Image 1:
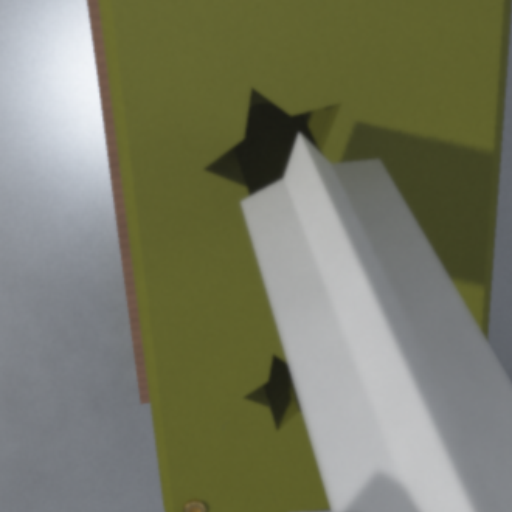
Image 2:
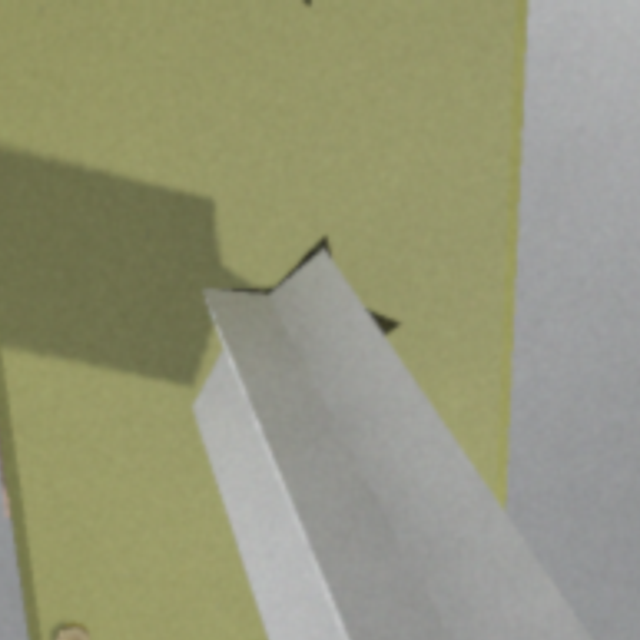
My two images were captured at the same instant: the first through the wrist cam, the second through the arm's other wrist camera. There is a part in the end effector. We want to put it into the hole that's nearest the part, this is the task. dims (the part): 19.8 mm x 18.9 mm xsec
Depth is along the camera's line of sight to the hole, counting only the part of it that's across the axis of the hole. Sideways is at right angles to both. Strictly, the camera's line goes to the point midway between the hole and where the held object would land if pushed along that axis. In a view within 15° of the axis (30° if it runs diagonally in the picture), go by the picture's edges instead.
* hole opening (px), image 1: [279, 158]
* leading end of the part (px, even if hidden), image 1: [312, 198]
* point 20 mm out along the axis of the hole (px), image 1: [300, 207]
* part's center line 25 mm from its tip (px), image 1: [344, 274]
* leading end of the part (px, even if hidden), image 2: [278, 345]
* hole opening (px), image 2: [295, 339]
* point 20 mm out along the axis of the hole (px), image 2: [329, 408]
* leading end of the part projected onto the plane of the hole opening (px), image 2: [264, 314]
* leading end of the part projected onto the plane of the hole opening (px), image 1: [301, 175]

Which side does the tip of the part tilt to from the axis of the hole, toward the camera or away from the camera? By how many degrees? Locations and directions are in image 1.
toward, 1°

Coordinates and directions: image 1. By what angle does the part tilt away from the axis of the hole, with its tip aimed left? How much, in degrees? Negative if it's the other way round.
-1

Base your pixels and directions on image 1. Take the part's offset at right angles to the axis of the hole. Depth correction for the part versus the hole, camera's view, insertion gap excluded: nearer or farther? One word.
nearer

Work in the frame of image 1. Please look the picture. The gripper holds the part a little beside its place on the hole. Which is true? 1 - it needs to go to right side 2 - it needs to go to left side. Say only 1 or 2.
2

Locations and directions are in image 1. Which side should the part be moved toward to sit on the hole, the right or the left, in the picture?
left

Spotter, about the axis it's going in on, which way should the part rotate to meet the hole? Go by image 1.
Counterclockwise

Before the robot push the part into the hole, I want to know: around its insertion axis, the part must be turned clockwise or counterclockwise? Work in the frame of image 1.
Counterclockwise
